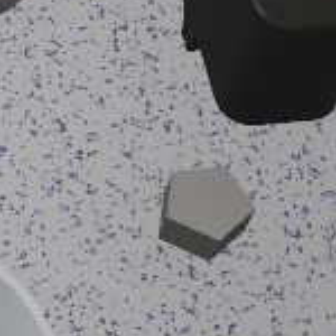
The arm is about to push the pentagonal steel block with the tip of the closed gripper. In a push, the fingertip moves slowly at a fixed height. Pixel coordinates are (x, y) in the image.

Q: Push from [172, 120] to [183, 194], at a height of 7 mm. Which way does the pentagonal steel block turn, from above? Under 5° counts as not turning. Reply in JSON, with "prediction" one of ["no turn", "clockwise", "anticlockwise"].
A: {"prediction": "anticlockwise"}
